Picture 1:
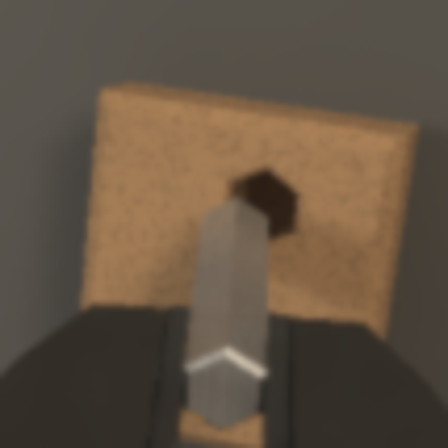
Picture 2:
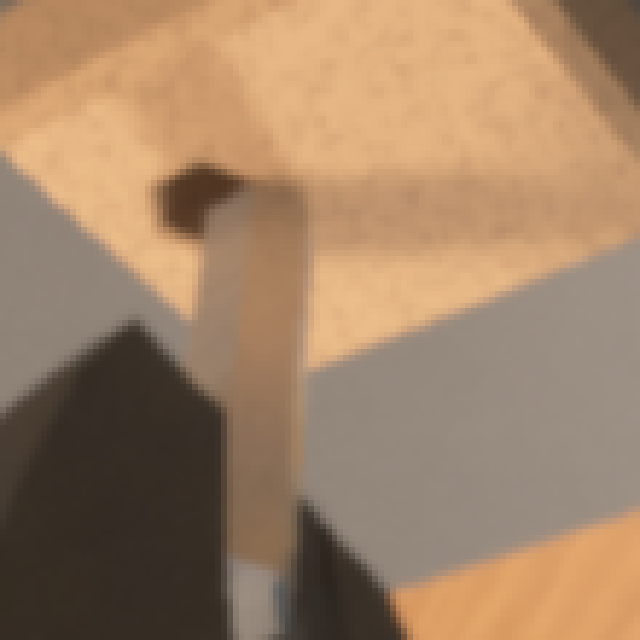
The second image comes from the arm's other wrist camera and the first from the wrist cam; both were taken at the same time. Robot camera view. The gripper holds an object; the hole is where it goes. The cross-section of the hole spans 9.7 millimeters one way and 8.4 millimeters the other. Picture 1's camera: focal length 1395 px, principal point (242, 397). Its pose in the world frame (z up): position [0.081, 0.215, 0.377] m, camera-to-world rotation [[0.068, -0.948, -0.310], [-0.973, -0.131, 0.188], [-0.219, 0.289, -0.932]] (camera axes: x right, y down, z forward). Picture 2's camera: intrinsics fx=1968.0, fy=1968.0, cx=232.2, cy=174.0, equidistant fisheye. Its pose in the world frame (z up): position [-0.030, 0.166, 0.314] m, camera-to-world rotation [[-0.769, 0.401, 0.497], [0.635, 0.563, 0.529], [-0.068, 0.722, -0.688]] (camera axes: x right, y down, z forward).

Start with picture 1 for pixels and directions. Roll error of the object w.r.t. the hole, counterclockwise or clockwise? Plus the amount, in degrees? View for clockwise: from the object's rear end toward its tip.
2 degrees counterclockwise
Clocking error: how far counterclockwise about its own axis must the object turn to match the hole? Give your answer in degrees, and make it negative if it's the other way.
-2
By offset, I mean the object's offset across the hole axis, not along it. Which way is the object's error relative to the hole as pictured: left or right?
Left
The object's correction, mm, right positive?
3 mm
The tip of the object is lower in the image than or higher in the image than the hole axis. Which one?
lower
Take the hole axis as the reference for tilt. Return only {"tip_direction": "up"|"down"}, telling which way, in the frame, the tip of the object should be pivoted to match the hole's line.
{"tip_direction": "down"}
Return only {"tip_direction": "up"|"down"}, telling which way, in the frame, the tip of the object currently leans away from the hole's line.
{"tip_direction": "up"}
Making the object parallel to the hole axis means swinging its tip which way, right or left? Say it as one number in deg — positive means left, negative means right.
-11
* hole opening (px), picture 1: (261, 208)
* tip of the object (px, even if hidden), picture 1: (234, 230)
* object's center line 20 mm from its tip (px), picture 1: (229, 295)
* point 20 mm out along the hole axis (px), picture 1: (224, 238)
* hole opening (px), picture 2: (210, 210)
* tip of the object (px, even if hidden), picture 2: (261, 228)
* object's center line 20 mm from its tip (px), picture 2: (245, 381)
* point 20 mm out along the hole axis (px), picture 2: (189, 414)
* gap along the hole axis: 1 mm
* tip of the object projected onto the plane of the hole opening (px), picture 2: (262, 217)
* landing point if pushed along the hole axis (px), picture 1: (236, 229)
